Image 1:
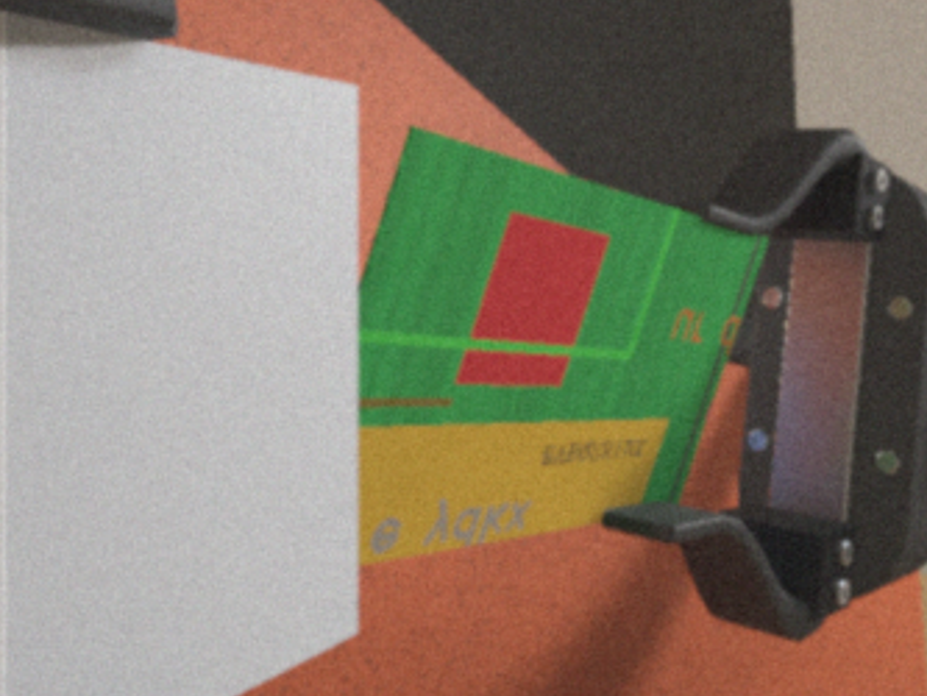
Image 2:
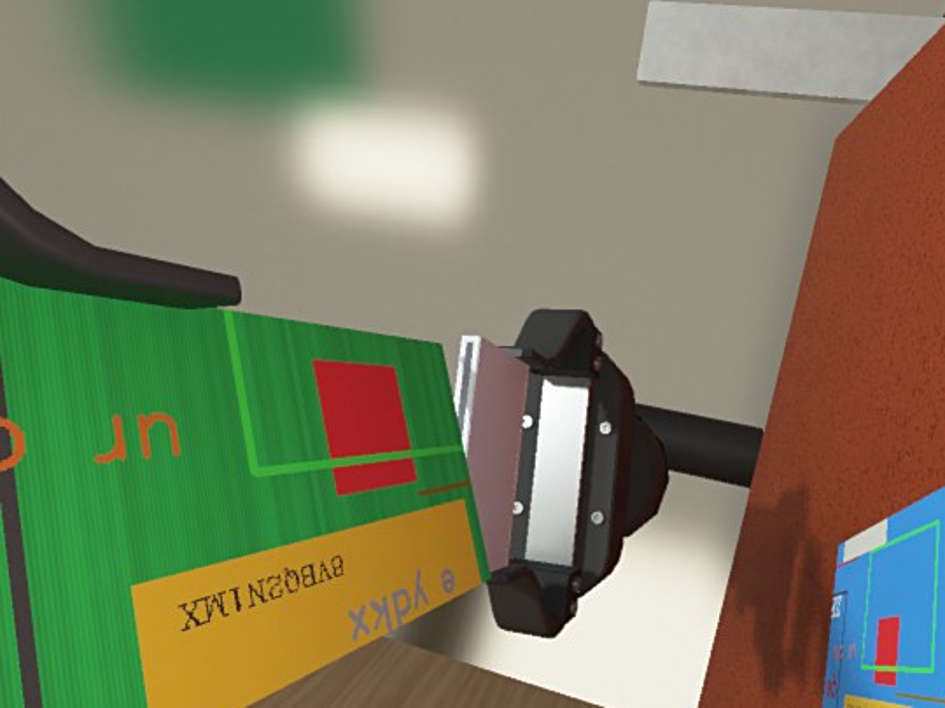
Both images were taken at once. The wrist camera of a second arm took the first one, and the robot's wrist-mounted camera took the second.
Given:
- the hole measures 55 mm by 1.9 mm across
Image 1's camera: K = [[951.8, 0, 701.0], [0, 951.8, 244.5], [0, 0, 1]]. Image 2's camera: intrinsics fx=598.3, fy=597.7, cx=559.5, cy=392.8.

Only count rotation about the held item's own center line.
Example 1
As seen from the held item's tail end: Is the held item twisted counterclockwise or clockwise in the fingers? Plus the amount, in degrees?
15° counterclockwise
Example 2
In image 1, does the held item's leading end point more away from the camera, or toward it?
Toward
